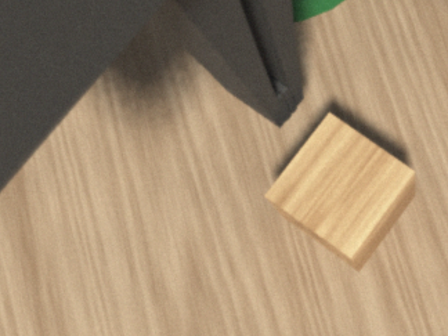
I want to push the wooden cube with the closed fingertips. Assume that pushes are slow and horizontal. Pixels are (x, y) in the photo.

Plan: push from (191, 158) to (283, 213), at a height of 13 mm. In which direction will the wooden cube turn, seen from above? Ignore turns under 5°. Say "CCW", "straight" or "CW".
CCW
